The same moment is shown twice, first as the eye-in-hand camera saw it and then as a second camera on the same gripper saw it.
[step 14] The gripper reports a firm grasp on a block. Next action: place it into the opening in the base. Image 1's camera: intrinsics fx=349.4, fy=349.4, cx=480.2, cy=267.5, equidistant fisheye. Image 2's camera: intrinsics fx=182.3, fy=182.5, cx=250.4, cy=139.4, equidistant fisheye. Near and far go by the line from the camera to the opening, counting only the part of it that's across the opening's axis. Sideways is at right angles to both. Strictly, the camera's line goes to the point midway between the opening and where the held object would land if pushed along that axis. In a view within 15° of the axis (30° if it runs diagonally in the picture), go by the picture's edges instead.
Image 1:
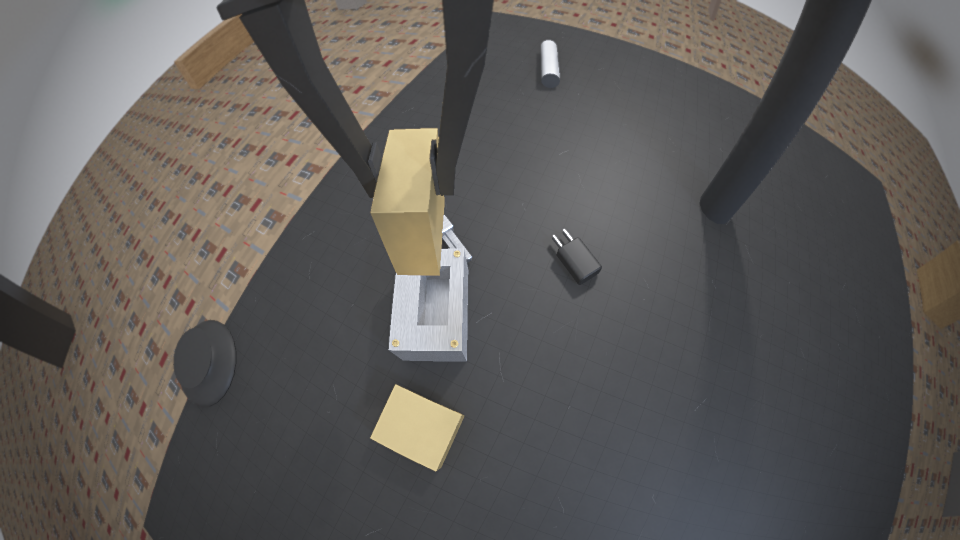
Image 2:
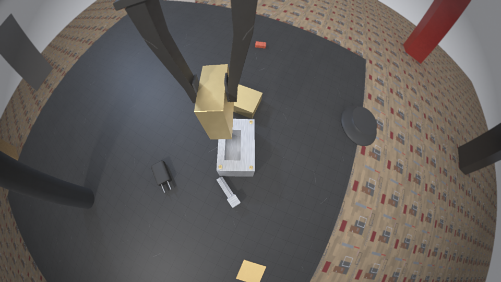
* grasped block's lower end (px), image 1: [421, 236]
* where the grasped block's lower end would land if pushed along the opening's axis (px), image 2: [227, 145]
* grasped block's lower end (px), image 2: [222, 118]
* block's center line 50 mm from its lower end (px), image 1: [408, 178]

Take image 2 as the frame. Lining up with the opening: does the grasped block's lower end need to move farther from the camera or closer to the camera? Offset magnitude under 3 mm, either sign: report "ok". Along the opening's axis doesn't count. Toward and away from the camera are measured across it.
ok

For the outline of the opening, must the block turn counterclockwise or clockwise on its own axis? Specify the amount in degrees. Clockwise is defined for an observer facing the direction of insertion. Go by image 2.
0°
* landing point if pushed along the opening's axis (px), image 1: [444, 292]
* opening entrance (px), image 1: [433, 295]
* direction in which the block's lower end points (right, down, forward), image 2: [0.02, 0.37, 0.93]

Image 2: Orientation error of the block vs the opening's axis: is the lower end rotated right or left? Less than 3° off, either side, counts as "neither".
right

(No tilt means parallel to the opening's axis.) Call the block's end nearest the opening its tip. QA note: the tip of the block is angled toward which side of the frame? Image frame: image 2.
Right

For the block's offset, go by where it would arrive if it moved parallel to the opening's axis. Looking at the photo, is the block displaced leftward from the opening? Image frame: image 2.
Yes
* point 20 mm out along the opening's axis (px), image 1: [429, 285]
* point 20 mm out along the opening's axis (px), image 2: [232, 139]
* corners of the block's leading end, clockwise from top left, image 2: [214, 100], [234, 99], [232, 139], [210, 139]
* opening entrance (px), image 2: [232, 144]
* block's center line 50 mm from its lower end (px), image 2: [213, 91]
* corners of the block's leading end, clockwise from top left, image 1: [406, 201], [444, 201], [439, 275], [397, 275]
